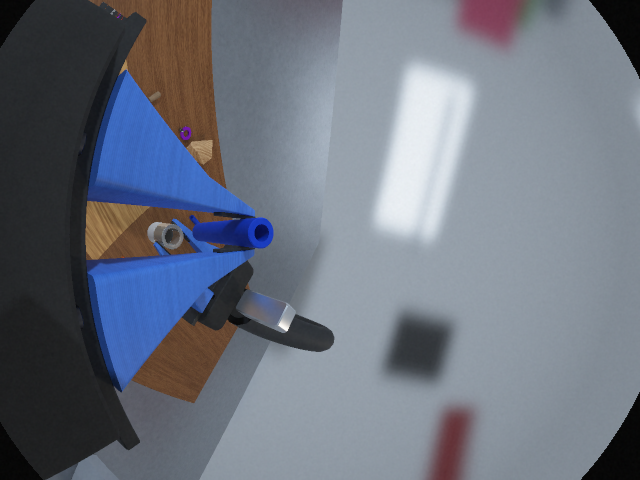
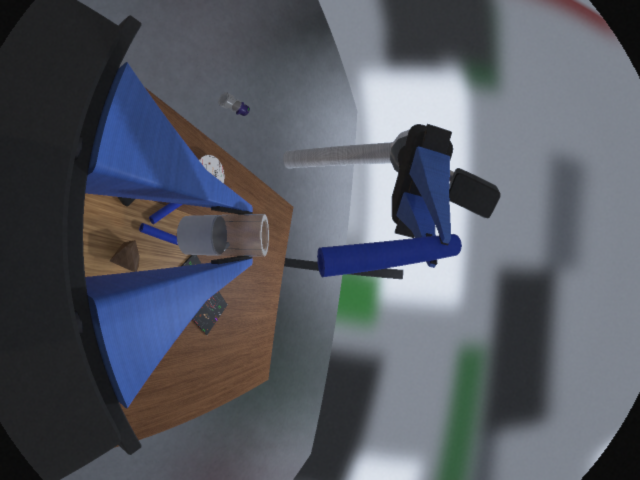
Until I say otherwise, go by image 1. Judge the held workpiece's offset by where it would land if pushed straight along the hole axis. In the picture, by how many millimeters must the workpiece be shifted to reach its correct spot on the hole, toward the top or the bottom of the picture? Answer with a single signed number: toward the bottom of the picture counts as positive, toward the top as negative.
+8.7 mm
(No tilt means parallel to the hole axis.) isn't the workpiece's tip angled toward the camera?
no
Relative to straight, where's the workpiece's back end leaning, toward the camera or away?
It's leaning toward the camera.
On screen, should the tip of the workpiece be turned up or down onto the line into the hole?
up
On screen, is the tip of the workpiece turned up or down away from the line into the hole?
down
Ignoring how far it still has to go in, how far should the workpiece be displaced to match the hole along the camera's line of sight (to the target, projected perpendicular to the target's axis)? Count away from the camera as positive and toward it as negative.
-12.1 mm
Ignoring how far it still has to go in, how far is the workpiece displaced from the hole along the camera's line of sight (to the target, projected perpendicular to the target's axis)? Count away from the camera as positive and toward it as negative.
+12.1 mm
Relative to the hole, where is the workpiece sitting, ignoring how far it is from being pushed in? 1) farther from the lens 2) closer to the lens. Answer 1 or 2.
1
